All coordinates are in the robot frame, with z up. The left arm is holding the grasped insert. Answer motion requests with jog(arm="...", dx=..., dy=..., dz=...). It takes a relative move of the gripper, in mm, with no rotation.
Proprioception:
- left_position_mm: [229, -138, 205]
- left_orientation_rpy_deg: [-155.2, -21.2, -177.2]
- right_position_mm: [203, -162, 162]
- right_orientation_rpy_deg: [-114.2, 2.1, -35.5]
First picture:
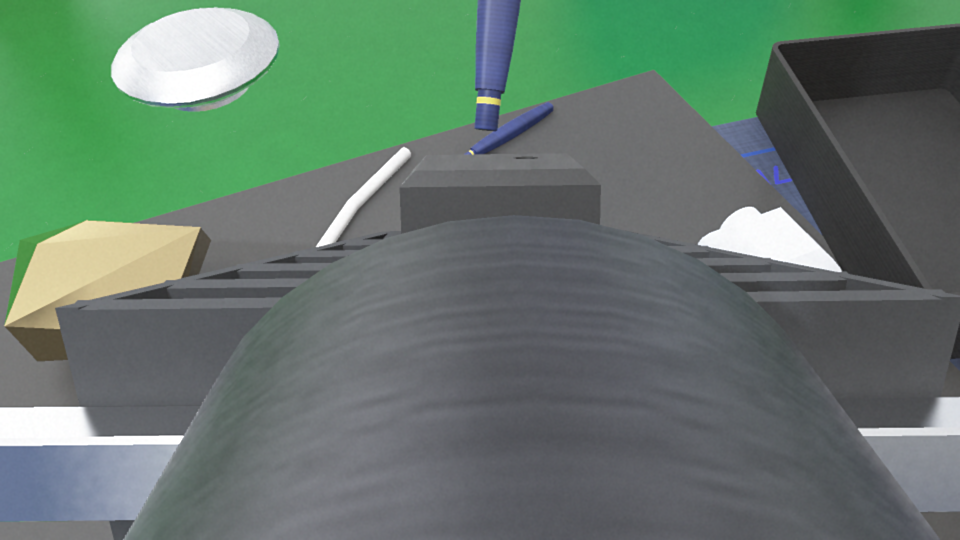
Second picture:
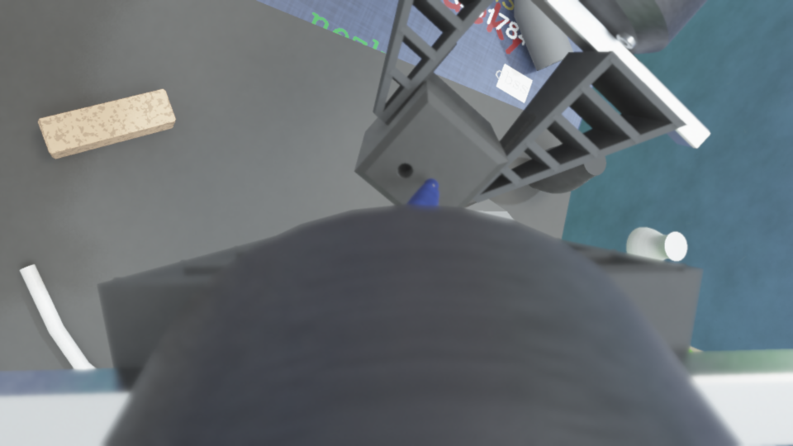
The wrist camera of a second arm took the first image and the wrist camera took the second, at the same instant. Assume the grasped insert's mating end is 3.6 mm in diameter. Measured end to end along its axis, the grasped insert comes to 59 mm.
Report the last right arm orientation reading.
[-114.2, 2.1, -35.5]
